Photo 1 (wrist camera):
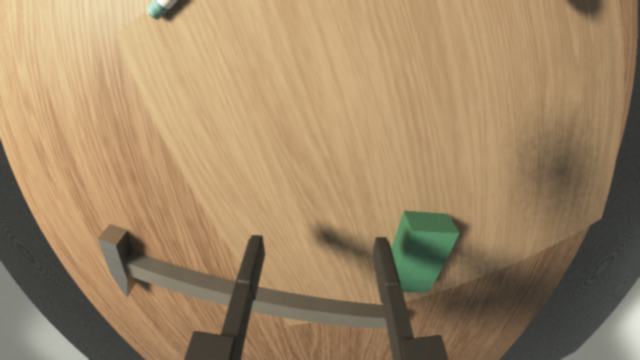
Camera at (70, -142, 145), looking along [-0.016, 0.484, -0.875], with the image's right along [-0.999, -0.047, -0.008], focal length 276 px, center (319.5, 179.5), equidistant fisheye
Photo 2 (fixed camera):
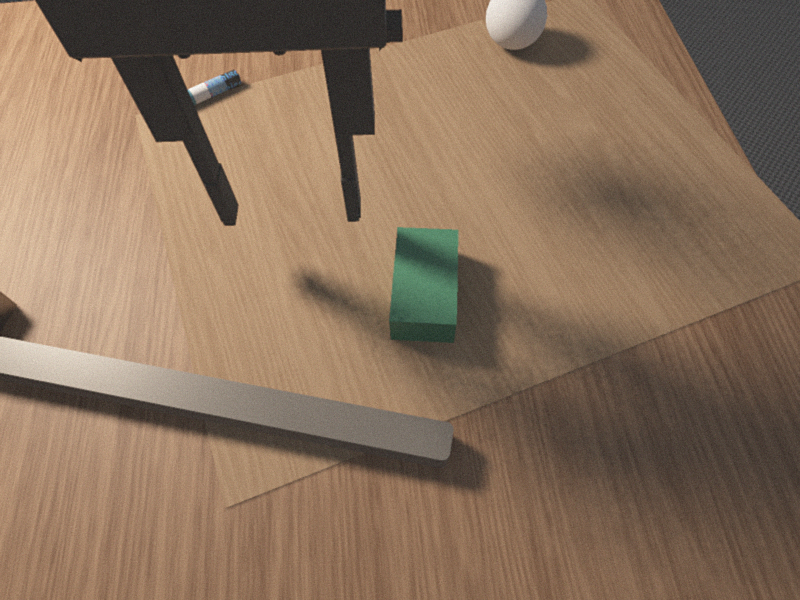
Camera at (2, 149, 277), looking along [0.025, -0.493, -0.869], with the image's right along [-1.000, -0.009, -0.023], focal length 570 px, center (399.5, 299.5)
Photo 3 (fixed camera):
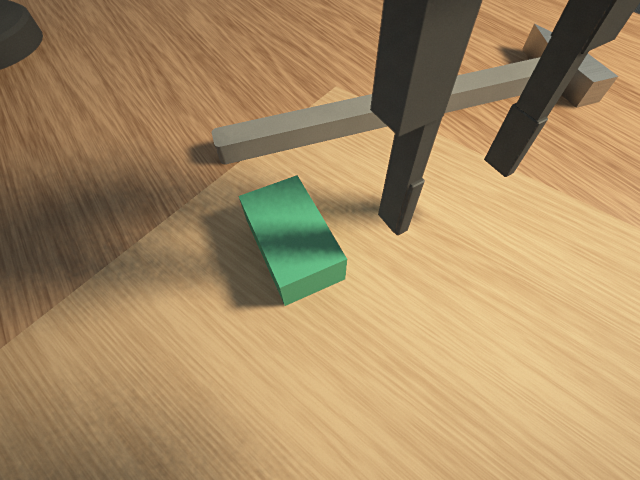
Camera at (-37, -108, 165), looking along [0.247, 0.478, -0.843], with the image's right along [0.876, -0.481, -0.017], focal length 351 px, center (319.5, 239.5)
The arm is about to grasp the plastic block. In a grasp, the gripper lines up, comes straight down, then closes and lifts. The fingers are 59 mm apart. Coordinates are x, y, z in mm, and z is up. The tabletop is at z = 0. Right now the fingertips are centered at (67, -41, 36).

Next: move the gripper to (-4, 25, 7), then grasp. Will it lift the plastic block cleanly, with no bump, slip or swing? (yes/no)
no

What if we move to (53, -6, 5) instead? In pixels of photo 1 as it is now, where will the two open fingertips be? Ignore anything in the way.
(294, 253) and (377, 253)

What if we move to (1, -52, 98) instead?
(418, 340) and (534, 315)

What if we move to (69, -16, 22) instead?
(267, 259) and (360, 261)

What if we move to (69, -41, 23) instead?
(264, 230) and (367, 232)

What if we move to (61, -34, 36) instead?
(276, 254) and (382, 255)

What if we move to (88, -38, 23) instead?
(233, 231) and (333, 234)
